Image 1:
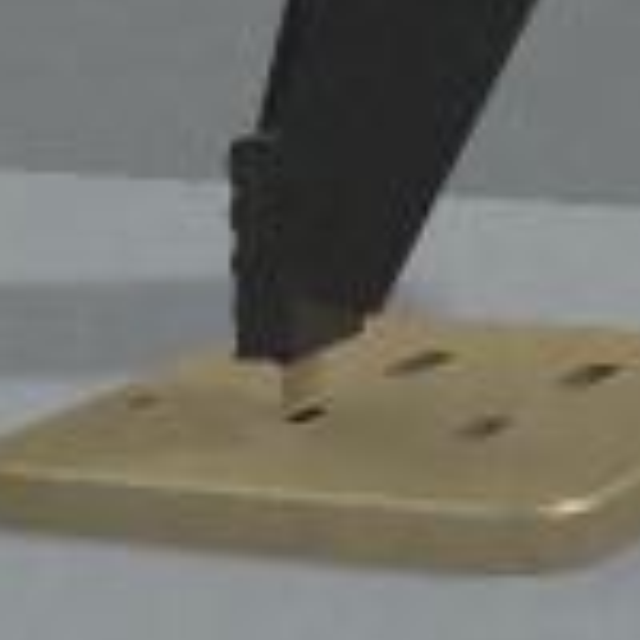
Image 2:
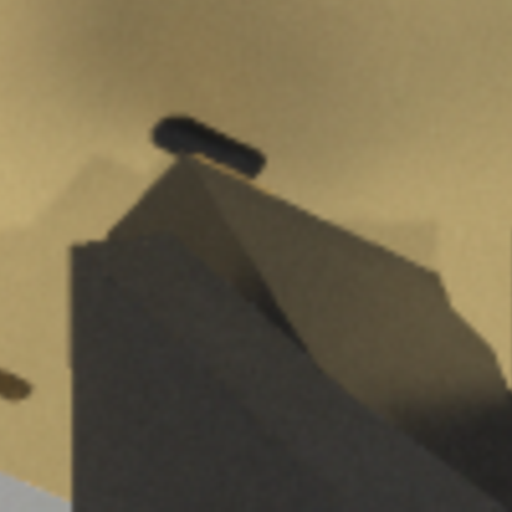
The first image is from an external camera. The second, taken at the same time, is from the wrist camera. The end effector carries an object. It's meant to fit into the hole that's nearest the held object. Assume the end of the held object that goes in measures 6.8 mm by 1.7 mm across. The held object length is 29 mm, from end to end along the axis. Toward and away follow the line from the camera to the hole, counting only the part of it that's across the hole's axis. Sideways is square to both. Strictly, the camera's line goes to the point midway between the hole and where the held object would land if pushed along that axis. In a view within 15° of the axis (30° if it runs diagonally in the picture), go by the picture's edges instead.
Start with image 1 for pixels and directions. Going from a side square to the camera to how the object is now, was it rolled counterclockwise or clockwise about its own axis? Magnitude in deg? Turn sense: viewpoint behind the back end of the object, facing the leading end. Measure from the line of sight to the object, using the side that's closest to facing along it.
Hard to tell from this view: somewhere between 57° clockwise and 10° clockwise. I'd look again from closer, or from another side.

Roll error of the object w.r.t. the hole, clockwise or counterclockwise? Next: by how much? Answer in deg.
0°

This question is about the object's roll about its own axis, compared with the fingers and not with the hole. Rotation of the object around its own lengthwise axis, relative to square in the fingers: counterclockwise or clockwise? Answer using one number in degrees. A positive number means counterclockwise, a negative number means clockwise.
-30

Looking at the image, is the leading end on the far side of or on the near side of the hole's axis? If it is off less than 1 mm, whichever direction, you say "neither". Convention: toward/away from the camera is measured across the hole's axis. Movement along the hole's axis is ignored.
neither
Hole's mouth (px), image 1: (306, 415)
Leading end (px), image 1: (301, 396)
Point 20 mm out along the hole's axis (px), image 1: (301, 232)
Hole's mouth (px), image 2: (208, 149)
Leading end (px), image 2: (225, 180)
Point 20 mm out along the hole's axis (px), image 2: (393, 436)
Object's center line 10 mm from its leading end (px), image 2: (313, 319)
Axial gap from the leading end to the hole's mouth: 2 mm
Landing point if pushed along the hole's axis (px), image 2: (208, 155)
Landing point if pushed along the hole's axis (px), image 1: (302, 415)

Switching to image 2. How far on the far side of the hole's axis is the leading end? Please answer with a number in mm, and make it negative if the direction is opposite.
0
